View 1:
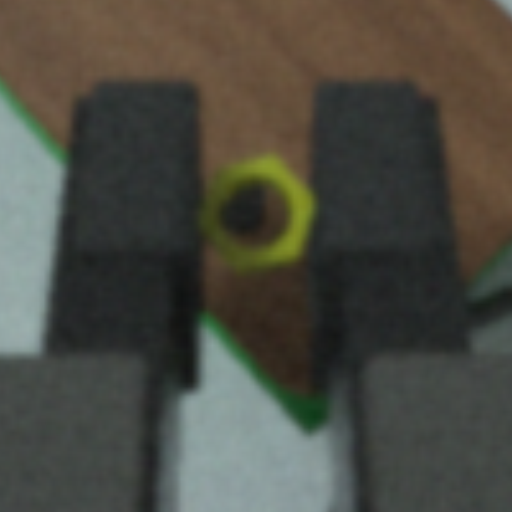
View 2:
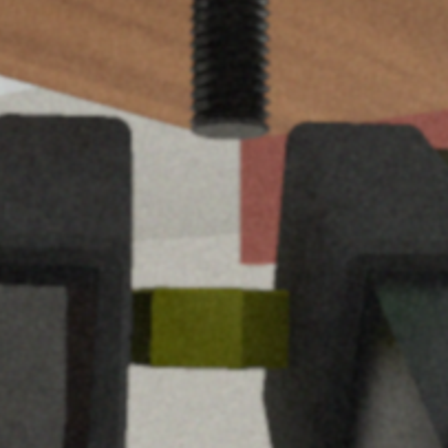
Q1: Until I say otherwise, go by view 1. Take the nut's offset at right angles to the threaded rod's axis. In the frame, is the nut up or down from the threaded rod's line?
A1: It's down from the line in the frame.
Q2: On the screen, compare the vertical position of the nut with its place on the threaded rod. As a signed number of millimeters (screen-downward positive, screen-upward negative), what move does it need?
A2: -4.1 mm
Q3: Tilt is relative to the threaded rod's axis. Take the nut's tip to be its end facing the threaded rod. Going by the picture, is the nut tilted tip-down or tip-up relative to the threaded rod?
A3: tip-down
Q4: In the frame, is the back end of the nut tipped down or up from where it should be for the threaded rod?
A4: up
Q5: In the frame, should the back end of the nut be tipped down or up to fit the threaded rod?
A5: down
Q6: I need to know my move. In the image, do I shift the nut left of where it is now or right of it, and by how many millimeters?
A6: Left of it, 1.8 mm
